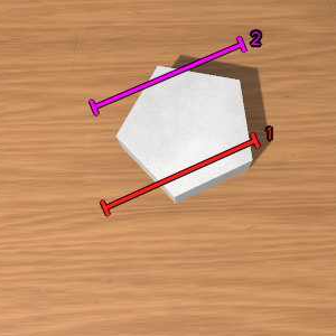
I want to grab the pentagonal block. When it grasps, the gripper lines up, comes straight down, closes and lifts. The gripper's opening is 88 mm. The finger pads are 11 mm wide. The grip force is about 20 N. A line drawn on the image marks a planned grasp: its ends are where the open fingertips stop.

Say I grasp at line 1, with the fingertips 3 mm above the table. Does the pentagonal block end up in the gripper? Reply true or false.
true
